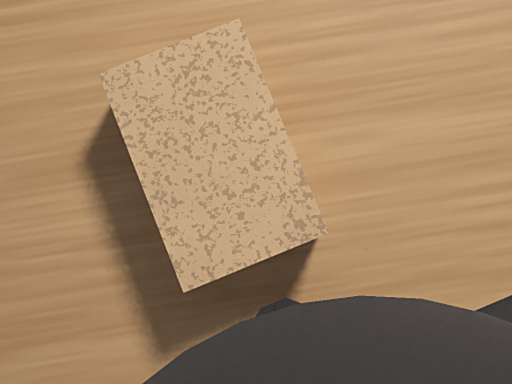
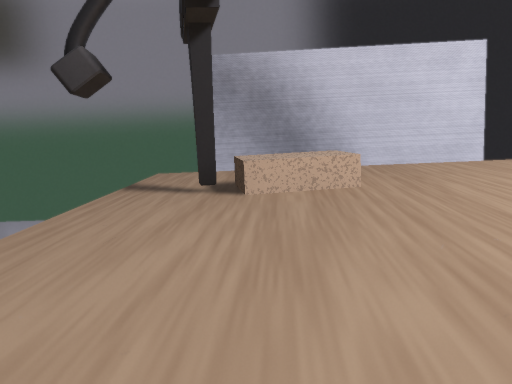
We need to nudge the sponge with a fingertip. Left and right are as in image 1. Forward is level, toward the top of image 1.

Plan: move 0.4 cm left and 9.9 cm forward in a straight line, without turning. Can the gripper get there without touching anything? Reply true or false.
false
